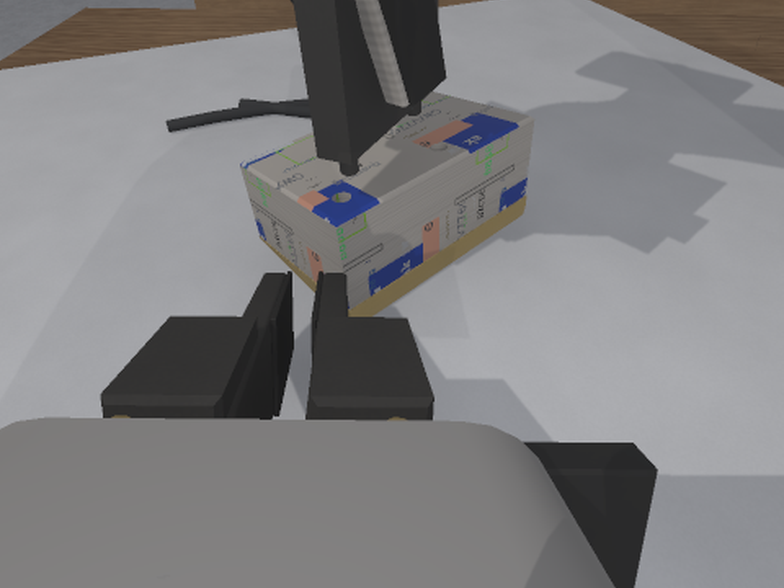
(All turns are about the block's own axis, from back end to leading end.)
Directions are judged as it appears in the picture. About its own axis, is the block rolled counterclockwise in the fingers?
Yes
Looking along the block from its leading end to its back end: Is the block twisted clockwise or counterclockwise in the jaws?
Clockwise
